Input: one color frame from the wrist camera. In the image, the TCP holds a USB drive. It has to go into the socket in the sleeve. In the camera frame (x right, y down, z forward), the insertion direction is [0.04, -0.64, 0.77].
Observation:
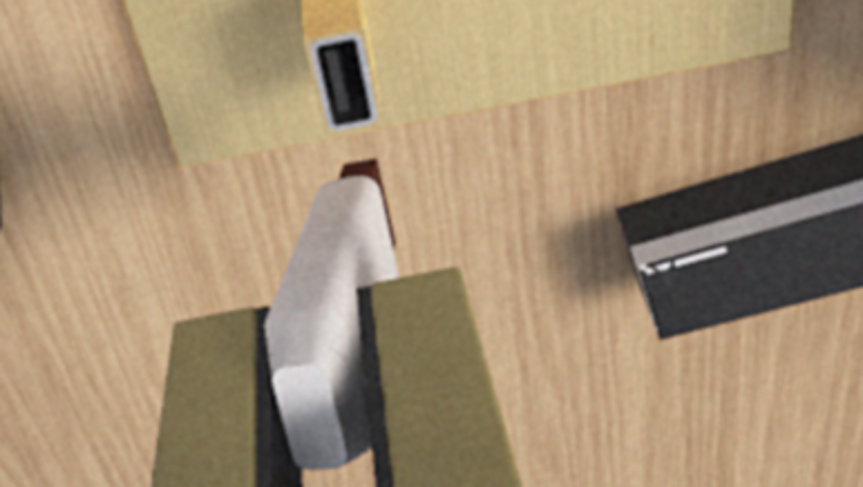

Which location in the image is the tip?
(369, 203)
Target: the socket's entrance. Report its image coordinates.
(344, 83)
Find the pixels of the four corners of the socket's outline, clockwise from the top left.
(315, 46), (355, 37), (372, 119), (333, 126)
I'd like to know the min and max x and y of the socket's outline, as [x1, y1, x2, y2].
[315, 37, 372, 126]
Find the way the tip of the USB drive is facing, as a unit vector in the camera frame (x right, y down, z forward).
[0.24, -0.40, 0.88]
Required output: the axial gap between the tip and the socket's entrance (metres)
0.012 m
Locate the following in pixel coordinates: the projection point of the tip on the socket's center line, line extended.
(350, 137)
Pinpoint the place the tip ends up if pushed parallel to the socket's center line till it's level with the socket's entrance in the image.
(362, 147)
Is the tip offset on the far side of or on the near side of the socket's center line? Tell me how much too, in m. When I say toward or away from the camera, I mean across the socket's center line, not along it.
Far side, 0.011 m
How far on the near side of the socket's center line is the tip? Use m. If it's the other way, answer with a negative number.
-0.011
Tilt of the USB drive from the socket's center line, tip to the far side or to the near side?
Far side
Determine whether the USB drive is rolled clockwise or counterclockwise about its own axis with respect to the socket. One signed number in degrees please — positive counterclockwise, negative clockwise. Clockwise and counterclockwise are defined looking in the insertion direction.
2
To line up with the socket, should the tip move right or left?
Left
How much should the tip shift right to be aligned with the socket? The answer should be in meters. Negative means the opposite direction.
-0.001
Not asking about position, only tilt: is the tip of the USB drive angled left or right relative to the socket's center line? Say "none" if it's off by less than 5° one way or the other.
Right
